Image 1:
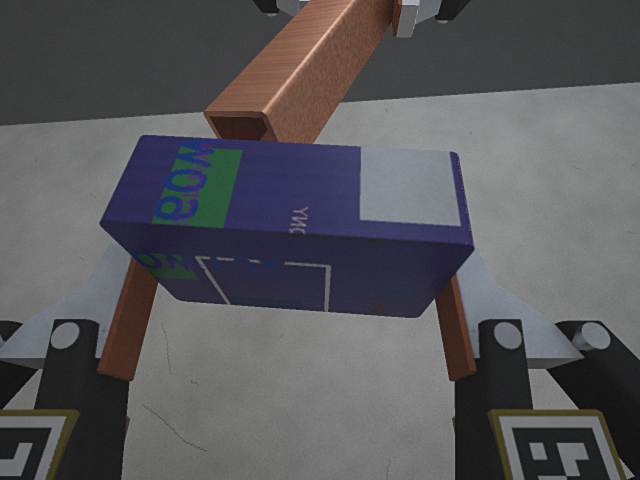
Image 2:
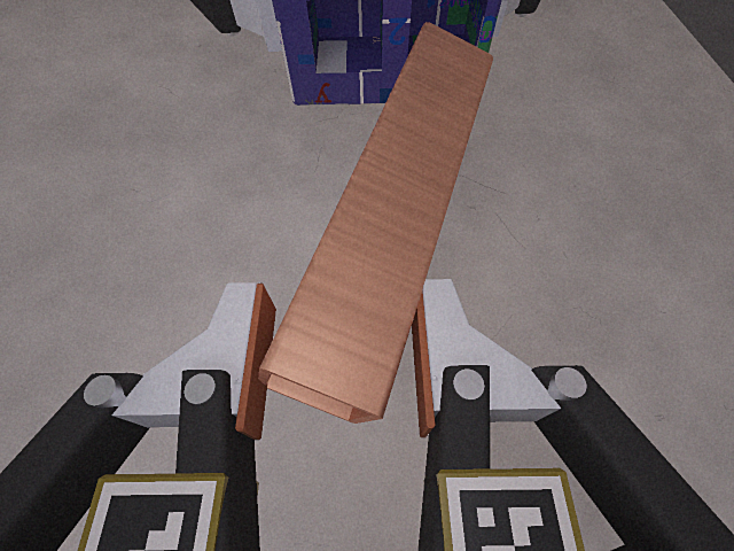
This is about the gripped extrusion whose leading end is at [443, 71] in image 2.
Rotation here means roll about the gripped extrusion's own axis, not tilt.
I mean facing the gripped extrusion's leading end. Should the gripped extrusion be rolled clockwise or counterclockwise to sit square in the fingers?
Clockwise
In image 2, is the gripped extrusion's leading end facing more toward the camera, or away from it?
Away
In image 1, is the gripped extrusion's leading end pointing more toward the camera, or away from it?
Toward
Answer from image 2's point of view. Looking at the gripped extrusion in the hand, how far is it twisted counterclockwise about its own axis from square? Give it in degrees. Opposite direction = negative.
-17.0
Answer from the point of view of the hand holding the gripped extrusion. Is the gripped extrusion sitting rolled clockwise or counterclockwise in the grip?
Clockwise
